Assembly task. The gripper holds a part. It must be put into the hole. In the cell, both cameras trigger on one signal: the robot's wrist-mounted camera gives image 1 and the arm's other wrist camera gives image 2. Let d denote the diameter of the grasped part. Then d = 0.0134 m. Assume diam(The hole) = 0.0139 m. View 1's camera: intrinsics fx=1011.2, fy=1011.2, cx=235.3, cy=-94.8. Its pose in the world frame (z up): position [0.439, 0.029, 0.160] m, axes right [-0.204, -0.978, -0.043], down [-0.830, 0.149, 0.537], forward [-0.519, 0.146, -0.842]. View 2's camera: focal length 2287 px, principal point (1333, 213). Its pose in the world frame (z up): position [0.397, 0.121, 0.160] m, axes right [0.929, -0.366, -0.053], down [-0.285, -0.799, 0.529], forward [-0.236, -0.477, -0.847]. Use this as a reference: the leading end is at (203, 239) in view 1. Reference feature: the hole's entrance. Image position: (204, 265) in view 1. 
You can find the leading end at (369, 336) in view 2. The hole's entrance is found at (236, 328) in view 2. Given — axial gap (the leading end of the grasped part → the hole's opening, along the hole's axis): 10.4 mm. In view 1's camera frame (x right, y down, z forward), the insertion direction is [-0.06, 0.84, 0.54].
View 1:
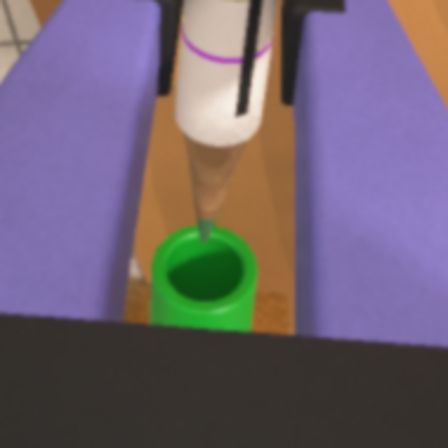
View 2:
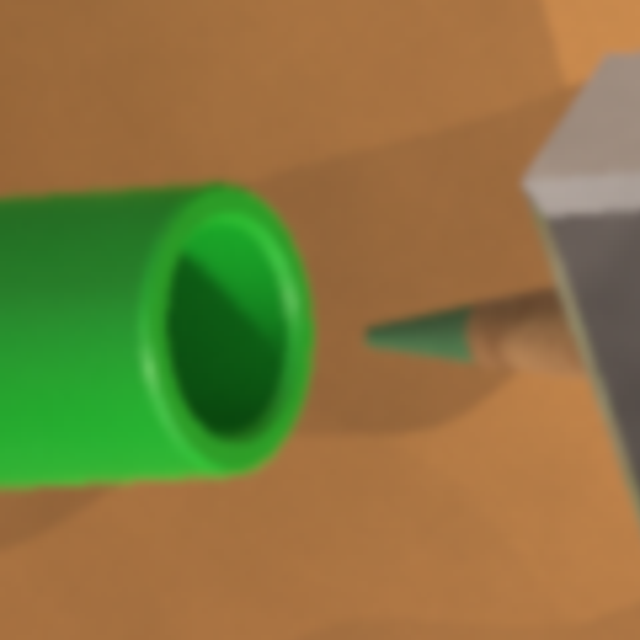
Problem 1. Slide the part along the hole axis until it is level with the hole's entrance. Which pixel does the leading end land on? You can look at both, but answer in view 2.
(215, 345)
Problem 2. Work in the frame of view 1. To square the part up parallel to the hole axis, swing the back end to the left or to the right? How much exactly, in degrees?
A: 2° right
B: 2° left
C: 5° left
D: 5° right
B
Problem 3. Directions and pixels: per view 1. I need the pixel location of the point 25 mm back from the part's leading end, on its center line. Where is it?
(215, 135)
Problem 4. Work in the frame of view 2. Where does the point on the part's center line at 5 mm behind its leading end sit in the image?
(445, 334)
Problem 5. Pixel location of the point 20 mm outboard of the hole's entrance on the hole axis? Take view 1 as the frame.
(210, 188)
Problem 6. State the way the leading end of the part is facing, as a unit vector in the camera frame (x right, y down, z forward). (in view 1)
[-0.09, 0.84, 0.54]
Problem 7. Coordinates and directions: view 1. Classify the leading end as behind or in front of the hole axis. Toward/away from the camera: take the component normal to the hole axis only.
In front
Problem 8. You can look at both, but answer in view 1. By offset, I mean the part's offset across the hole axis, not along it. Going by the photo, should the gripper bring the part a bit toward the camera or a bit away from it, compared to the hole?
A bit away from the camera, 3 mm.
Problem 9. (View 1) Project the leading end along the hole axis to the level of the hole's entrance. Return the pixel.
(201, 278)
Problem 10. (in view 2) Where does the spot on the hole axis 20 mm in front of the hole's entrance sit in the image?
(531, 310)
